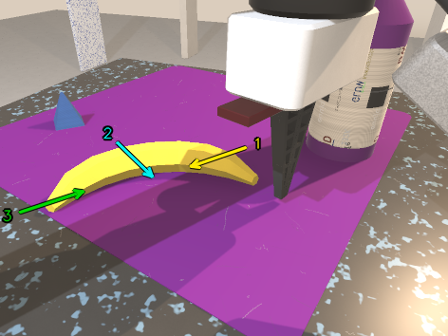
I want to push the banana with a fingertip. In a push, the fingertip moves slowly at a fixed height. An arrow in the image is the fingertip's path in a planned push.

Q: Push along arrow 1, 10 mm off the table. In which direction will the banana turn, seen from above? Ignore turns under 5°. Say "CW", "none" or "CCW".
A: CW

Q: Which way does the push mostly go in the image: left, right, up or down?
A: left

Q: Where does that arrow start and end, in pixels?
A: From [245, 147] to [191, 166]
